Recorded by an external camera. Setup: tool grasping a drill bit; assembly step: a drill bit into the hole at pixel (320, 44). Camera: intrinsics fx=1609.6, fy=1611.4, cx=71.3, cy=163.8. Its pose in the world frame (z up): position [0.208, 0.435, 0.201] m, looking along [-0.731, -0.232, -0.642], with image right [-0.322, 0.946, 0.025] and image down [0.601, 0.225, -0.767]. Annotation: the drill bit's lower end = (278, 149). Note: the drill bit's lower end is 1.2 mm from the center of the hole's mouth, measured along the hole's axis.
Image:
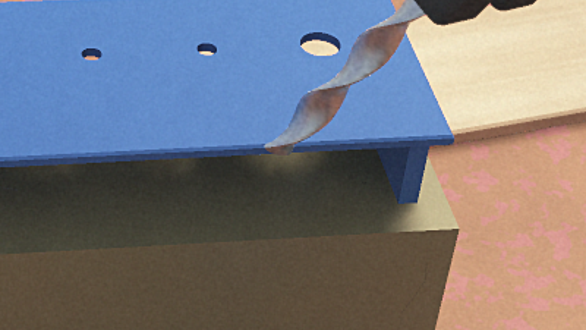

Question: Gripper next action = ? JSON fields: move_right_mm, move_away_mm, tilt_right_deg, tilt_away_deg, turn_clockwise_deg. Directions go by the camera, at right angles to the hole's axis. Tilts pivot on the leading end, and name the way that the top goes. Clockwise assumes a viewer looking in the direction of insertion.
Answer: {"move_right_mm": 3.9, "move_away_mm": 28.8, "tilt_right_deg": -29, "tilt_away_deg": -1, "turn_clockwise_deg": 0}

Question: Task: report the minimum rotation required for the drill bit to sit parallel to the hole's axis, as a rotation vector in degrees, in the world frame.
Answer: [29, 5, 0]

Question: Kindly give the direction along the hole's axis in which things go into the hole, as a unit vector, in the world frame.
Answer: [0.00, 0.00, -1.00]

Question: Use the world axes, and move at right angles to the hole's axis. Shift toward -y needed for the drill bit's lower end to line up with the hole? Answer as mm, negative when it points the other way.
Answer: 0
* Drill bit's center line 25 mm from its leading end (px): (388, 33)
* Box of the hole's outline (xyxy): [300, 32, 340, 56]
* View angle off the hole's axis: 55°
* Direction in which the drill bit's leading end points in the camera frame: [-0.50, 0.61, 0.62]
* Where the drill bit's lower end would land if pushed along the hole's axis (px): (277, 156)
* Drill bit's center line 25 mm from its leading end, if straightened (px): (298, 2)
